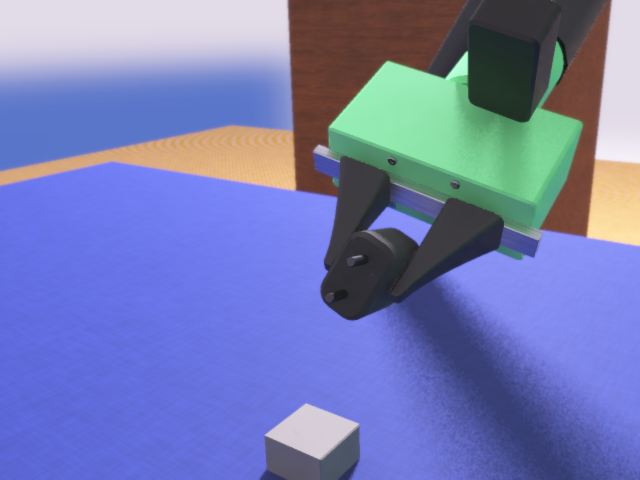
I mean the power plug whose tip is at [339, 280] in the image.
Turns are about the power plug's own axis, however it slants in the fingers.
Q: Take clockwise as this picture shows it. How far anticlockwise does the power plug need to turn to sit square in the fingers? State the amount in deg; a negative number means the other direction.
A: 11

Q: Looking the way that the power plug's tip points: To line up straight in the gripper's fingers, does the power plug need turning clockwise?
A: yes

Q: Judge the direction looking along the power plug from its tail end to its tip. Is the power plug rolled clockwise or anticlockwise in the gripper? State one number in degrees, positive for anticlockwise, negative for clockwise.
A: 11
